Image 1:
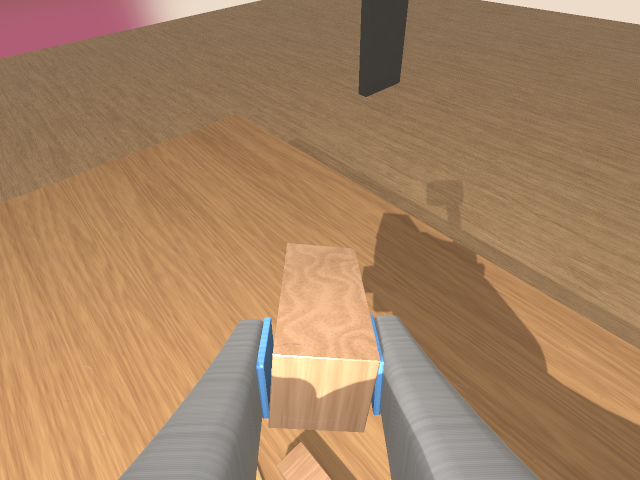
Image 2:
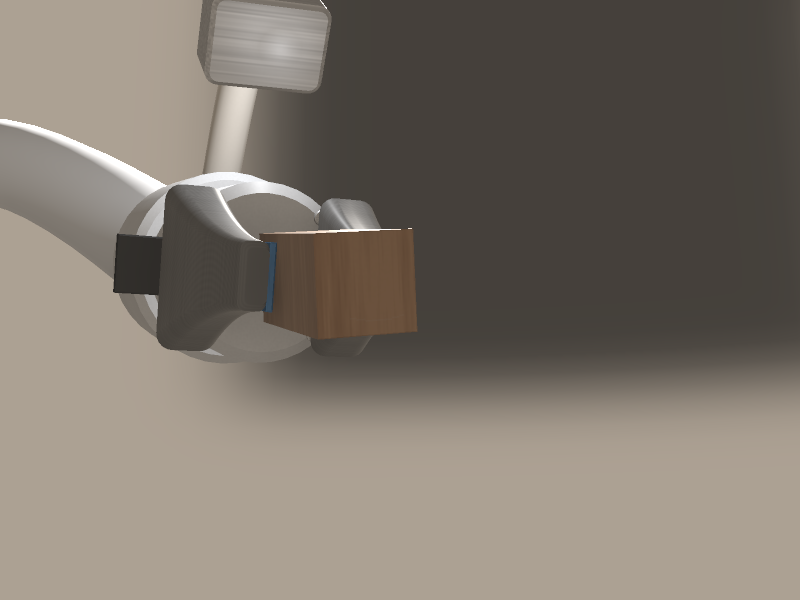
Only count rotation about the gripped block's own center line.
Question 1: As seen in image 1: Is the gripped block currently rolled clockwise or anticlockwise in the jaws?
Clockwise
